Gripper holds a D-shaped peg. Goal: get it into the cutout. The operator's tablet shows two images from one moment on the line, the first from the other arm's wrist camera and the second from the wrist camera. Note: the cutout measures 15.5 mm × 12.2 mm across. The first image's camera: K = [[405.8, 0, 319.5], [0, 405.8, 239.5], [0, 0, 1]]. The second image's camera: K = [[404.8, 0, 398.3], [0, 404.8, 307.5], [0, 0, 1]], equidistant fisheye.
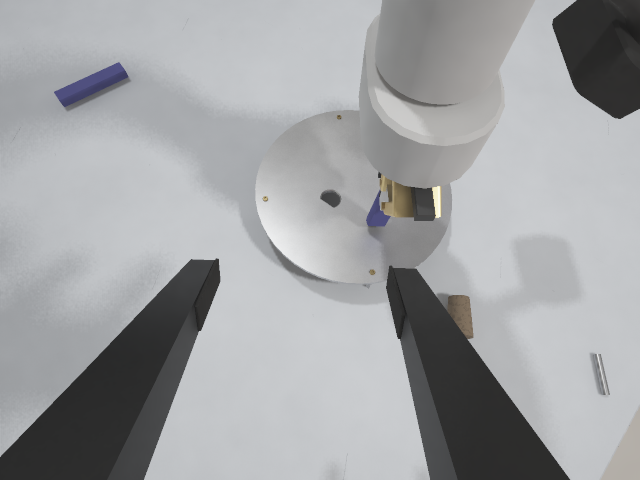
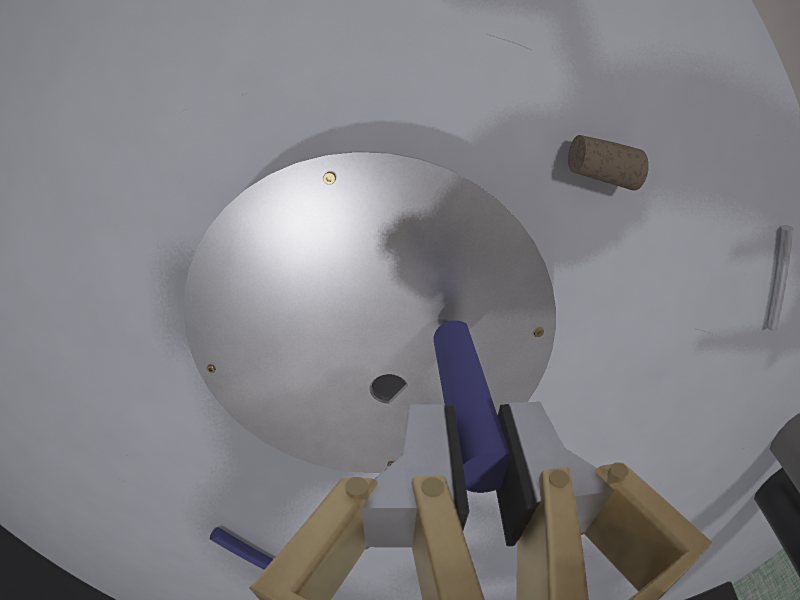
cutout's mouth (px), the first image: (330, 198)
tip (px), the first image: (376, 221)
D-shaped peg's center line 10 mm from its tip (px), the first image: (379, 215)
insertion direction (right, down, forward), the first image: [-0.04, 0.39, 0.92]
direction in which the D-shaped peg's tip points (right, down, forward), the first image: [-0.10, 0.38, 0.92]
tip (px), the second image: (453, 338)
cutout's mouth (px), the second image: (389, 389)
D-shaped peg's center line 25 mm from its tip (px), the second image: (464, 378)
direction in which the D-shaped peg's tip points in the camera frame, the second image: [-0.02, -0.44, 0.90]
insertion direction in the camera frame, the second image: [-0.01, -0.49, 0.87]
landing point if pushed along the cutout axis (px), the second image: (450, 324)
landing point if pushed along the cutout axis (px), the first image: (374, 226)
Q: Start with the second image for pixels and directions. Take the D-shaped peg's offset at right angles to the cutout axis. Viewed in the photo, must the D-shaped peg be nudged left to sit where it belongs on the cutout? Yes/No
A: Yes
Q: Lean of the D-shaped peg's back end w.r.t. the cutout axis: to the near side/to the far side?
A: near side
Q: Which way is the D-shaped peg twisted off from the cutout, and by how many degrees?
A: Counterclockwise, 36°
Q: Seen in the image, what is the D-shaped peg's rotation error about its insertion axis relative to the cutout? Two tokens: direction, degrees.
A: anticlockwise 36
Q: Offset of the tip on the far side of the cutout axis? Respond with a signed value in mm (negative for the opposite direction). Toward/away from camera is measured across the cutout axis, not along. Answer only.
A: -30
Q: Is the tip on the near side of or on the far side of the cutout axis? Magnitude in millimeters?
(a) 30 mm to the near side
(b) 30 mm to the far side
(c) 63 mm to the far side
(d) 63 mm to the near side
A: a
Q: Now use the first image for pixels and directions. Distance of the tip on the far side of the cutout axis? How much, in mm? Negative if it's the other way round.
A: -15
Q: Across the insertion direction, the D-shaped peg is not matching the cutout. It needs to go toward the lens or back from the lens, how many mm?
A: Back from the lens, 15 mm.
